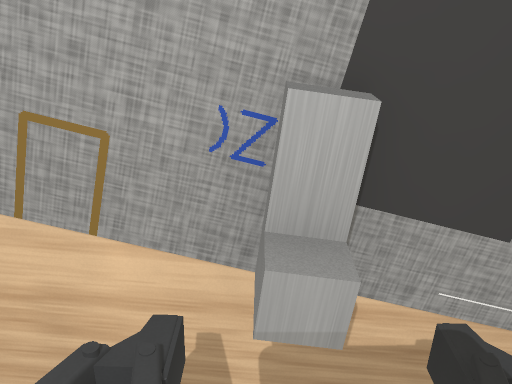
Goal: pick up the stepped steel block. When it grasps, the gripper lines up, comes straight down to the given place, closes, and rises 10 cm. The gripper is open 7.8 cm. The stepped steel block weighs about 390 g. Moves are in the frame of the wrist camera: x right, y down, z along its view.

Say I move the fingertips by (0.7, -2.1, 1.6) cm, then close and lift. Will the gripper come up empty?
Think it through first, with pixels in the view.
Open fingertips: (212, 263) and (433, 269)
Their height above the table: 1.6 cm
Way in: clear.
The fingers overlap it by 2.2 cm from their tips.
Width at the pads: 2.8 cm
Once gripped, the pads press on it head-on.
Weight: about 390 g
Center of mass: (306, 230), 1.3 cm horizontally from the middle of where it's gripped
The pads can hold that.
Answer: No.

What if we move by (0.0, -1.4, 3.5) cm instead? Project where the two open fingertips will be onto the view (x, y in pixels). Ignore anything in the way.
(199, 272) and (394, 278)

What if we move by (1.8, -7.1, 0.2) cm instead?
(242, 114) and (485, 121)

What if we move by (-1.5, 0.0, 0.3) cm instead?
(141, 335) and (382, 342)

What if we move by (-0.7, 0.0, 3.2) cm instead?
(179, 310) and (378, 316)

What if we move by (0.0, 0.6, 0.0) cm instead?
(184, 355) and (431, 363)

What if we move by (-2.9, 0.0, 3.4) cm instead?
(125, 309) and (322, 314)

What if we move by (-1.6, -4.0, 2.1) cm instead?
(150, 208) and (363, 214)
